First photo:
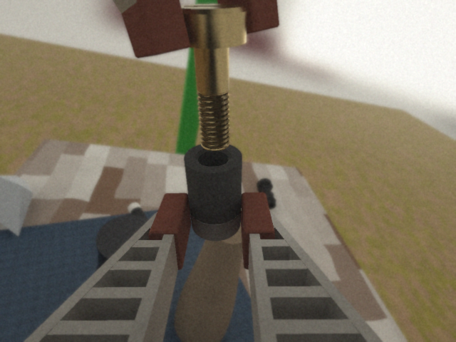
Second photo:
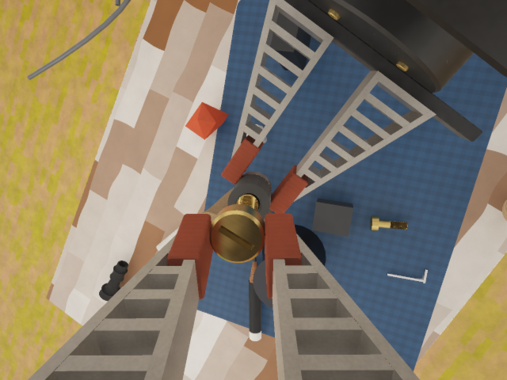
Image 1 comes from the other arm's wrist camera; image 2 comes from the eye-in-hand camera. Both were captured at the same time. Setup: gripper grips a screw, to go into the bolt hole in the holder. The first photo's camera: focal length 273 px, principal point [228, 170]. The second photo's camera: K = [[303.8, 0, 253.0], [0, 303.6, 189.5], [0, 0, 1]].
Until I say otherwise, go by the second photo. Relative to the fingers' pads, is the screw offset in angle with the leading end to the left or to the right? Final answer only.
Right

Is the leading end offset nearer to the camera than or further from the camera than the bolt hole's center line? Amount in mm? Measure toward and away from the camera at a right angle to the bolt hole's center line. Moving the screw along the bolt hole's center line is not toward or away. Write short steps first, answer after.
The second photo: leading end at [247, 204], bolt hole at [248, 204]
The first photo: leading end at [215, 144], bolt hole at [213, 156]
Let g be the gap along the axis, d the offset away from the second photo's camera, and s the offset to the right in the second photo
s ≈ -0.5 mm
In the second photo it looks 0.1 mm out along the axis: 0.3 g + 0.95 d + 0.01 s = 0.1
In the first photo it looks 4.0 mm out along the axis: 0.85 g + 0.51 d - 0.12 s = 4.0
Solving: g = 5.6 mm, d = -1.7 mm
So: Nearer, 1.7 mm

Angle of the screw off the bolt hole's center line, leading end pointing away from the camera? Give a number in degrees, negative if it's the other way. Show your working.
Leading end at [247, 204]
30 mm back along its center line: [239, 227]
If it were straight, that would be at [239, 227]
The difference has a component of 0.0 px nearer to the camera
At about 2.56 px/mm, that's 0.0 / 2.56 = 0.0 mm
Its tail end leans asin(0.0 / 30) = 0° that way
So: 0
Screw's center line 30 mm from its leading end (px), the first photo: [211, 48]
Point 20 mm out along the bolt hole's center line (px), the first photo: [210, 101]
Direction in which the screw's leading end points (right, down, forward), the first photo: [0.01, 0.82, 0.57]
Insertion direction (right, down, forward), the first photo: [0.01, 0.82, 0.57]
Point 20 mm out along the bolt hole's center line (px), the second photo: [244, 218]
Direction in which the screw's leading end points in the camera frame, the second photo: [0.08, -0.24, 0.97]
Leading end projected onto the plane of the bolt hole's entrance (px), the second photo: [248, 201]
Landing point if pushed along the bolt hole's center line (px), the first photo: [215, 158]
